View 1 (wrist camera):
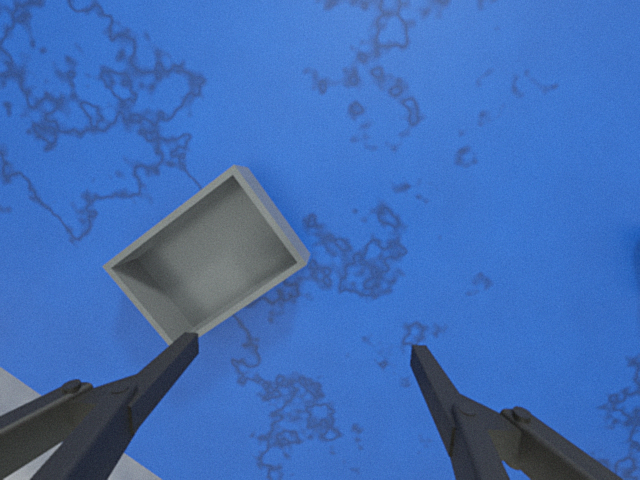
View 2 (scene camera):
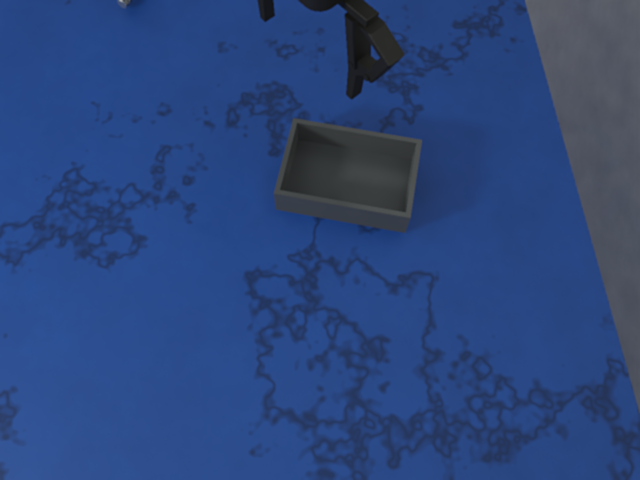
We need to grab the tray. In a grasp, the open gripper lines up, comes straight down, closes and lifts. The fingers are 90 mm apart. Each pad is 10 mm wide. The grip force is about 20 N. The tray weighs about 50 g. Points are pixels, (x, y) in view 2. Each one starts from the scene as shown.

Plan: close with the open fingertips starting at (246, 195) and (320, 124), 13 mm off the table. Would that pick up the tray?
No

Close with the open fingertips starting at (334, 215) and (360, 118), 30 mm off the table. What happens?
The fingers miss it, and close on air.

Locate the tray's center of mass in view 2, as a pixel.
(348, 177)

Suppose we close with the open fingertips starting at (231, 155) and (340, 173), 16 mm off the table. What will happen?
It's held firmly, and lifts cleanly.

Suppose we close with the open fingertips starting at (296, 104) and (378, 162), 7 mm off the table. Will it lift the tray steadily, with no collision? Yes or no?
Yes

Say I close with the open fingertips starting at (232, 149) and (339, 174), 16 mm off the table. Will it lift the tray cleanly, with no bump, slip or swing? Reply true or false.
true

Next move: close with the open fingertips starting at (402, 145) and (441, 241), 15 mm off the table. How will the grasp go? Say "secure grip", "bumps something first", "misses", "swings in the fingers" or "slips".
bumps something first

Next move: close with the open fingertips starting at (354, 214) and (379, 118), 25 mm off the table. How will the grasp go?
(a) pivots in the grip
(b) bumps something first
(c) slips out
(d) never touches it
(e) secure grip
e

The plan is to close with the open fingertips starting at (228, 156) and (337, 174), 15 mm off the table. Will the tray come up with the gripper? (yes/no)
yes

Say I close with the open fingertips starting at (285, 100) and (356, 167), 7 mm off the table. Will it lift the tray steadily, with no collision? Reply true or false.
true
